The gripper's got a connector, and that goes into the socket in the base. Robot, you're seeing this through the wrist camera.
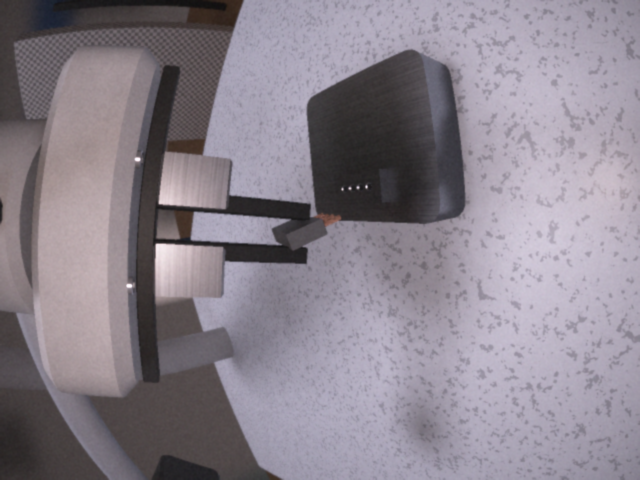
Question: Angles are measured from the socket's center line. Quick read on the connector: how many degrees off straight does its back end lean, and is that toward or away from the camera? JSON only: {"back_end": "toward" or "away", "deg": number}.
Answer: {"back_end": "away", "deg": 13}

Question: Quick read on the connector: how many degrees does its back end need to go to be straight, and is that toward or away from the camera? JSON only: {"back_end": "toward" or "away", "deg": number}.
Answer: {"back_end": "toward", "deg": 13}

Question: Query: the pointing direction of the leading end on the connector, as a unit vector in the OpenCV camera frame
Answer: [0.86, -0.41, 0.31]

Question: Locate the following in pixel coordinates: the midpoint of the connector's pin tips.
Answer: (330, 216)

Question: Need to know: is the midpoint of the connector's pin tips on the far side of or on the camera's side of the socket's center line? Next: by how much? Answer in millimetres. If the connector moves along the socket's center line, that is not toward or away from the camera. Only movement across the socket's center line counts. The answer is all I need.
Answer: 0.7 mm to the far side

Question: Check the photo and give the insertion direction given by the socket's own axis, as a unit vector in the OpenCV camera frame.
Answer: [0.82, -0.16, 0.56]

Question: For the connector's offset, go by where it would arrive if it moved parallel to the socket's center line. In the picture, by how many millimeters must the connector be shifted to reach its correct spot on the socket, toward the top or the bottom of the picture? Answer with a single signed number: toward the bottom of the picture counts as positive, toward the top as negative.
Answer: -10.3 mm

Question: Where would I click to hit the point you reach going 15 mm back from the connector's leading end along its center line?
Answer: (297, 231)

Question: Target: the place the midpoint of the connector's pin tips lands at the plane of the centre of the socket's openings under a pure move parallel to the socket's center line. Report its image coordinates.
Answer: (357, 212)

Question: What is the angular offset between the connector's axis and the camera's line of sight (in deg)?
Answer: 68

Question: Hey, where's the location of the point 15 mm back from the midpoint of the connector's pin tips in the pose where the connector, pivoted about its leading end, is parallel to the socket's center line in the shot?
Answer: (297, 221)

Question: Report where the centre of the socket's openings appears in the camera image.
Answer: (356, 188)

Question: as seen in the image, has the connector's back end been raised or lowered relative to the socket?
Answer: it's been lowered.
